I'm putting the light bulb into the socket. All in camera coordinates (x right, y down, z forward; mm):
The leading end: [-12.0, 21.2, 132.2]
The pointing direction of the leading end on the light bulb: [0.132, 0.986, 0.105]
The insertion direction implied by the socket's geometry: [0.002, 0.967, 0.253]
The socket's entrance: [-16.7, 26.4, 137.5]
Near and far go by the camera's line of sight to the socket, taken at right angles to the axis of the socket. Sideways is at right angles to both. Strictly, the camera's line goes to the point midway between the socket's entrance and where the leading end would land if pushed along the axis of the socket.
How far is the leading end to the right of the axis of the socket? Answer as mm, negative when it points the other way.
4.3
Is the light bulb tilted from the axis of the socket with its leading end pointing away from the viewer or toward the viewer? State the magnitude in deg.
toward, 9 deg
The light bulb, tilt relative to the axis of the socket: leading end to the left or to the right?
right
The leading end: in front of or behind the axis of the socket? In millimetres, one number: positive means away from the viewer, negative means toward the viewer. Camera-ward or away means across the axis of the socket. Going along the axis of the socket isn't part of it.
-4.3
